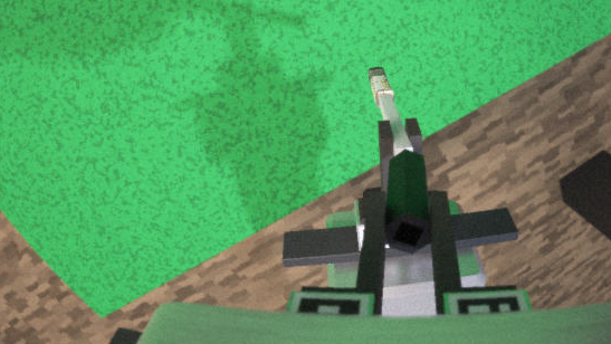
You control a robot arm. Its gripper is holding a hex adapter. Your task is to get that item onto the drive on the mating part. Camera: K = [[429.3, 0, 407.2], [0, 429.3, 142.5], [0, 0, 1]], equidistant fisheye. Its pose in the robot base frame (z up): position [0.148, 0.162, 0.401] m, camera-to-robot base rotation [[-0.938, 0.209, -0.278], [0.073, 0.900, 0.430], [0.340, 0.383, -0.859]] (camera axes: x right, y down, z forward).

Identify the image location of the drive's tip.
(404, 155)
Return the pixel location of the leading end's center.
(408, 166)
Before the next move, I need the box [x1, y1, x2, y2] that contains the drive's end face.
[395, 146, 413, 163]
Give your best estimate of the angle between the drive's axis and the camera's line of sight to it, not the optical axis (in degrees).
27°
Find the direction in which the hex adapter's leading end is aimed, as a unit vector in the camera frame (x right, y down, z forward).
[0.00, -0.41, 0.91]
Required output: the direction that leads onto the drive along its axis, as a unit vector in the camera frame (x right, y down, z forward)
[-0.16, -0.40, 0.90]
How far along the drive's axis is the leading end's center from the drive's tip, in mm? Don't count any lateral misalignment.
9 mm
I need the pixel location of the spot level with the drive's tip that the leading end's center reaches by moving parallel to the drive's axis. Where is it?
(404, 155)
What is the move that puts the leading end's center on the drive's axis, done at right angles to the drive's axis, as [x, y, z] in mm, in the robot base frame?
[0.0, -0.2, 0.0]
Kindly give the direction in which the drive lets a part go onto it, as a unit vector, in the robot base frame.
[-0.19, 0.02, -0.98]
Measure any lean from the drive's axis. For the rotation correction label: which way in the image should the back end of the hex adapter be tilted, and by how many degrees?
Right, 8°
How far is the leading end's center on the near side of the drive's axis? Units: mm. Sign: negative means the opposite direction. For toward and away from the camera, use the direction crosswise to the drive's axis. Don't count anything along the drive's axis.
0
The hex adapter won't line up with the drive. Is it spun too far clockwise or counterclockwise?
It's spun 23° too far clockwise.
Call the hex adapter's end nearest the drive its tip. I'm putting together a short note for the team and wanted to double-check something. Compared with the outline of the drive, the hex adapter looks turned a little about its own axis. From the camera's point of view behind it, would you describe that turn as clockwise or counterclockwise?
Clockwise
